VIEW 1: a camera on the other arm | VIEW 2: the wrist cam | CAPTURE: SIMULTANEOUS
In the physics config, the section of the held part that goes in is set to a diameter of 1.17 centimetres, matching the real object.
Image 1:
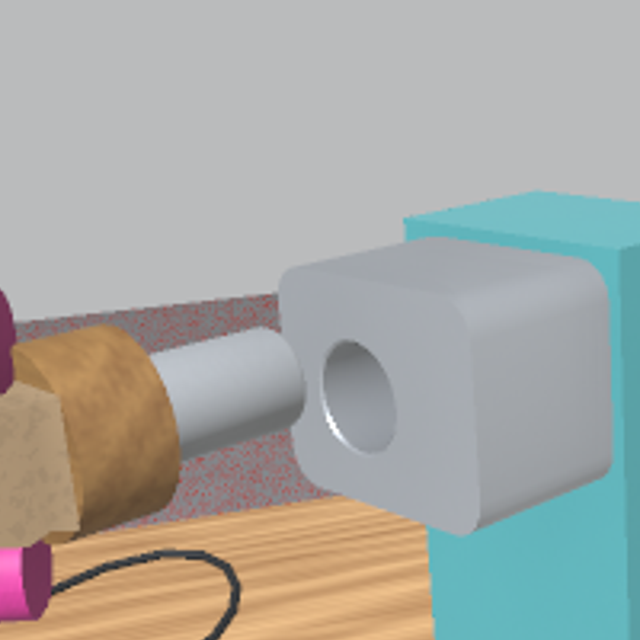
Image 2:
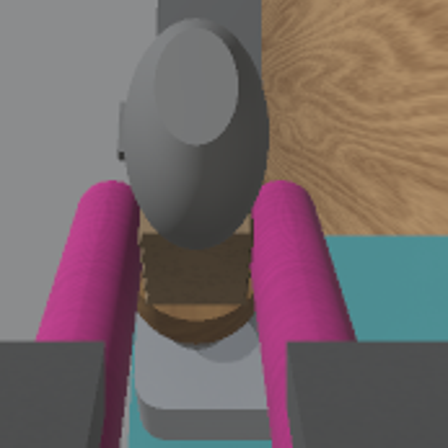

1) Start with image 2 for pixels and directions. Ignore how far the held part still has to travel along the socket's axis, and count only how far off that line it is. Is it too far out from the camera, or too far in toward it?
Too far in toward the camera, 2.0 mm.

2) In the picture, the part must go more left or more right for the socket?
More right

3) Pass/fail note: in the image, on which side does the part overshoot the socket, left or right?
Left
